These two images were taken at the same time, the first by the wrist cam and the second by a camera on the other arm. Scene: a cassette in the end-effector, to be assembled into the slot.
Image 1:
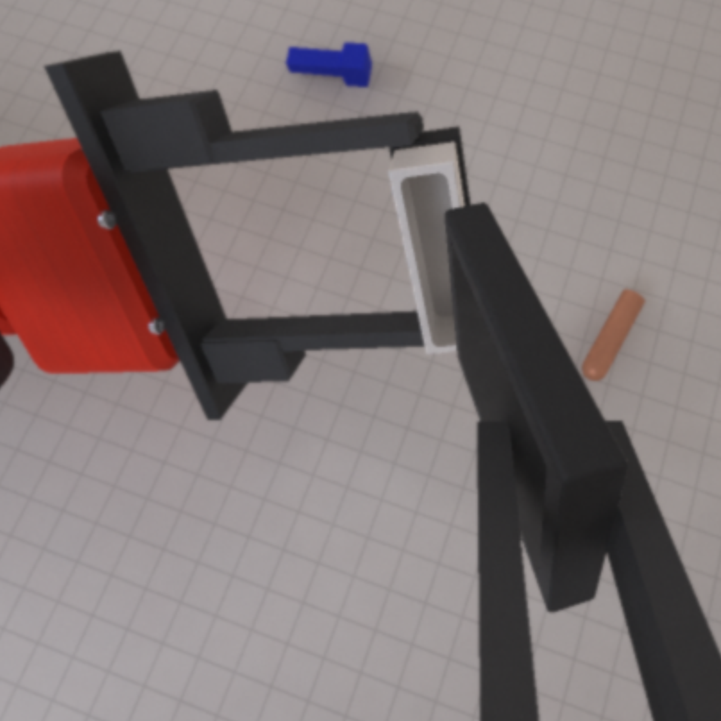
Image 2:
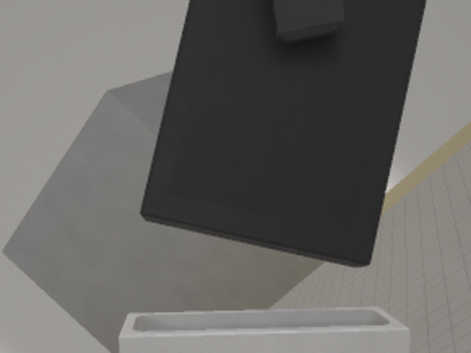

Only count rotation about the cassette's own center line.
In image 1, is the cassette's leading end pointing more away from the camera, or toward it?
Away
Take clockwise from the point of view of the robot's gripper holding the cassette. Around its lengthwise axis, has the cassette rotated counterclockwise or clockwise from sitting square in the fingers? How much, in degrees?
Counterclockwise, 2 degrees
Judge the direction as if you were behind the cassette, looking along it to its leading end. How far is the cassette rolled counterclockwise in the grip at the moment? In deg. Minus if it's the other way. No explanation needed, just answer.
+2
